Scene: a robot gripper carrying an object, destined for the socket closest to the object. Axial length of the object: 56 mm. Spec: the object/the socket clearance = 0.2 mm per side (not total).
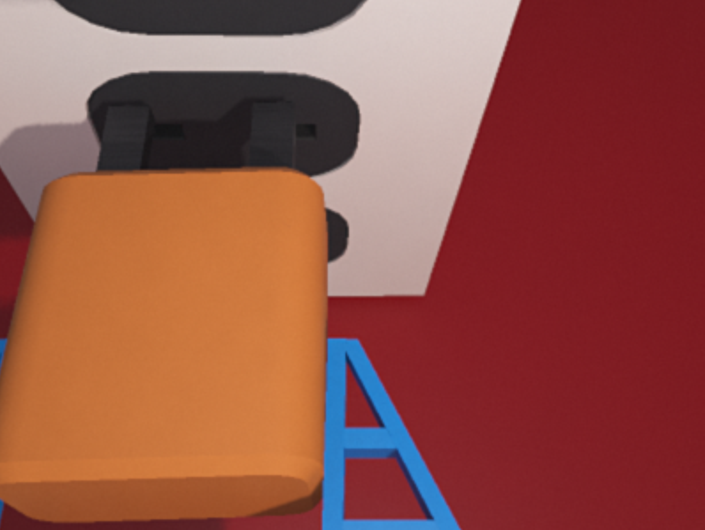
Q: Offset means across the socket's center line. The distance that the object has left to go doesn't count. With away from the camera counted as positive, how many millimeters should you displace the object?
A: 10 mm

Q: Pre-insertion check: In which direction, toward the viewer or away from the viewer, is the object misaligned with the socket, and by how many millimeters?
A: Toward the viewer, 10 mm

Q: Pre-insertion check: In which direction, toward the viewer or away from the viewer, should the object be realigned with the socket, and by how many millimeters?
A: Away from the viewer, 10 mm

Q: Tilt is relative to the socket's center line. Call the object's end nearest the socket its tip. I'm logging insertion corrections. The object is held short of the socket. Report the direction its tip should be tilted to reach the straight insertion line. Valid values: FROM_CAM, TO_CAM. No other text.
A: TO_CAM

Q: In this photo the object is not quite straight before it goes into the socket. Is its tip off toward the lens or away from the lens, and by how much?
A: Away from the lens, 3°

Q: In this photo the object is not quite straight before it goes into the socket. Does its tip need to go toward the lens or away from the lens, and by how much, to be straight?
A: Toward the lens, 3°

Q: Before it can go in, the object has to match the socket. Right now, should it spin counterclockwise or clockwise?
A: clockwise

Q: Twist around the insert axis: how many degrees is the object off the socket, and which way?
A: 4°, counterclockwise

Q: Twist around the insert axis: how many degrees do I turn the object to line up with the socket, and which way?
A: 4°, clockwise

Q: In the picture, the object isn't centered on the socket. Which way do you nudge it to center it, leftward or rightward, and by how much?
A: Rightward, 4 mm
